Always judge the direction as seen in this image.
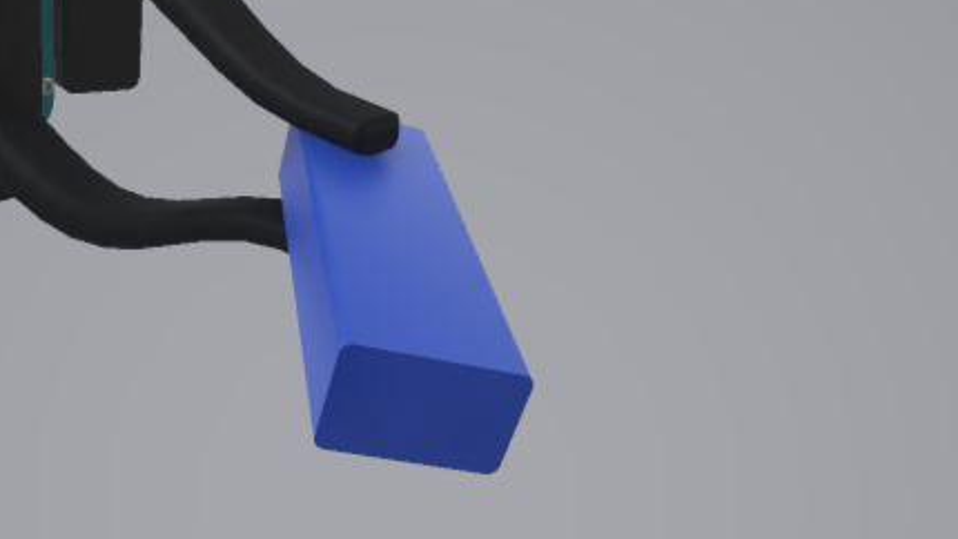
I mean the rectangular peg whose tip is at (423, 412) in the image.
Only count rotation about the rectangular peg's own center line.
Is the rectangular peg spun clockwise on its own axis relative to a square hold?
Yes
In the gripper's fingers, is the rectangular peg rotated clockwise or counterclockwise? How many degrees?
Clockwise, 6°
